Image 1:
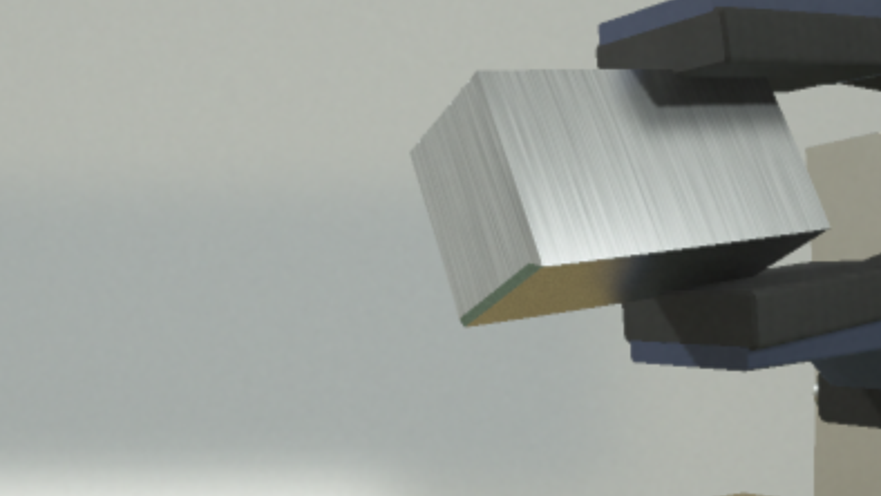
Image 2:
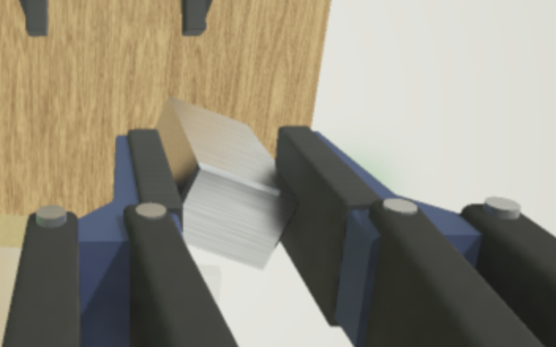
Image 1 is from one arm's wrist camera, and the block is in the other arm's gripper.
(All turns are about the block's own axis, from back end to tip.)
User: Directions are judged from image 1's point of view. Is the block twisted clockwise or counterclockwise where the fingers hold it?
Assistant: counterclockwise
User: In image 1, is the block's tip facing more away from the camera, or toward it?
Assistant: toward
